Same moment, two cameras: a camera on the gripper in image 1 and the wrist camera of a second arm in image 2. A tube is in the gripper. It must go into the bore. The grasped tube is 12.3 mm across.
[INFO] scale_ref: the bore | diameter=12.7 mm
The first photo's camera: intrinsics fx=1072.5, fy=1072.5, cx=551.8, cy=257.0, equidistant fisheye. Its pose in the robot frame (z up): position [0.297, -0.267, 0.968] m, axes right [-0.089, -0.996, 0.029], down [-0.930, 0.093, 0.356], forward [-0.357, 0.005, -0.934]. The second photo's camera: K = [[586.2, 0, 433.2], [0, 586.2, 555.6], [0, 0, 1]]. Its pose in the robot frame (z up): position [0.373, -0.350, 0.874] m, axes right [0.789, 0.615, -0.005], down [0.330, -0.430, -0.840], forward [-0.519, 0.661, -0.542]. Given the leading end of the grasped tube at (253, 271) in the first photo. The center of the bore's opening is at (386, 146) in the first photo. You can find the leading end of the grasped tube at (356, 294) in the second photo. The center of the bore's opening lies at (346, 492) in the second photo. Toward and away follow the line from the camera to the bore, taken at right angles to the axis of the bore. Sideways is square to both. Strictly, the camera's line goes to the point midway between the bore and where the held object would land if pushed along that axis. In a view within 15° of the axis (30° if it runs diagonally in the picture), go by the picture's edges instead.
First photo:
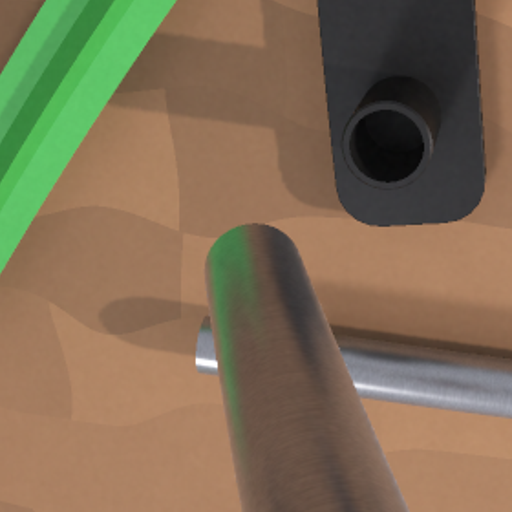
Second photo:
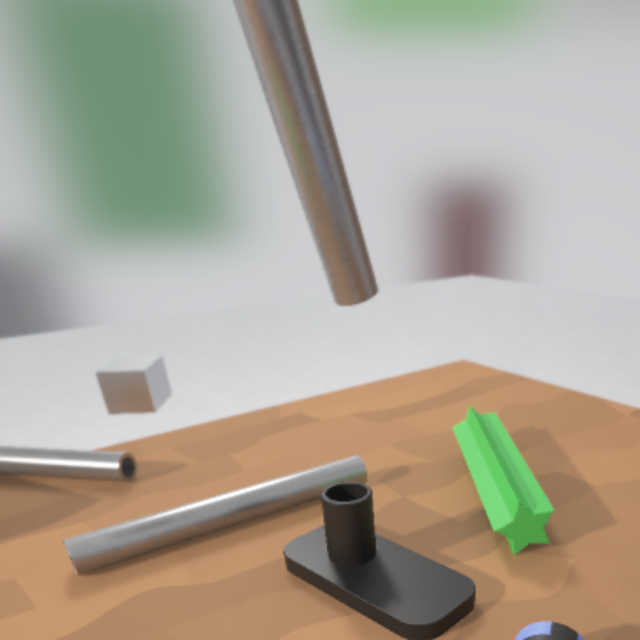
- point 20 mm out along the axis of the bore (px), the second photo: (340, 429)
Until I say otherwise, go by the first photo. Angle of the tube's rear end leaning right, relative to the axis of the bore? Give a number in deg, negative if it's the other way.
15.2
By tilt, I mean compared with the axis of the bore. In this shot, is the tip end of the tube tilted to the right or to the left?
It's tilted to the left.
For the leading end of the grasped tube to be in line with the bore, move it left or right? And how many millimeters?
right, 8.2 mm
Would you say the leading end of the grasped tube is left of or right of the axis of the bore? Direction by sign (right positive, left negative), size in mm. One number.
-8.2
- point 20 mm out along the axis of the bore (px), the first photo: (370, 180)
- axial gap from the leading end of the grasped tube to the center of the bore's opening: 54.1 mm
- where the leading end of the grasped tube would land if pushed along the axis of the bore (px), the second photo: (369, 480)
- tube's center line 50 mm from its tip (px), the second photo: (282, 54)
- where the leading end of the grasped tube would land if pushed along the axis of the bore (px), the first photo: (327, 153)
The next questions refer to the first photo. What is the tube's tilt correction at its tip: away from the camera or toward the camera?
The tip needs 10.6° toward the camera.
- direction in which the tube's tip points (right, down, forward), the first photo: [-0.34, -0.32, 0.88]
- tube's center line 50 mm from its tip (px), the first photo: (311, 476)
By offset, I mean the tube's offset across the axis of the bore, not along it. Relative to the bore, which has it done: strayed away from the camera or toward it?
away
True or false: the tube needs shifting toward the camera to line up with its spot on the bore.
True
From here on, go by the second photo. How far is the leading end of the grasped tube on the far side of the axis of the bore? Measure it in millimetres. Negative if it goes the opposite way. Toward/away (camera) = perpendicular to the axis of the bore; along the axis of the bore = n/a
7.3
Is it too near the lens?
No
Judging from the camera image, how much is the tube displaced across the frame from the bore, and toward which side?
7.3 mm toward the right
